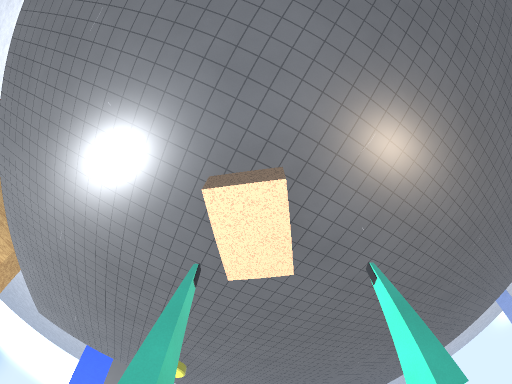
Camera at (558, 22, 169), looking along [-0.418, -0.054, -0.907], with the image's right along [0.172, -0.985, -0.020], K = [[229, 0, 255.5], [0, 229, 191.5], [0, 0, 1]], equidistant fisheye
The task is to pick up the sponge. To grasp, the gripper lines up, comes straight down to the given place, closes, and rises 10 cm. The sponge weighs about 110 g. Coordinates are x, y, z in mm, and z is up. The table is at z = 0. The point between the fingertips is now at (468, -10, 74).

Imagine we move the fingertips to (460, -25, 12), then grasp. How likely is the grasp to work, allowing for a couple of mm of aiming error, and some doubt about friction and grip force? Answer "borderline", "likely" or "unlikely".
unlikely
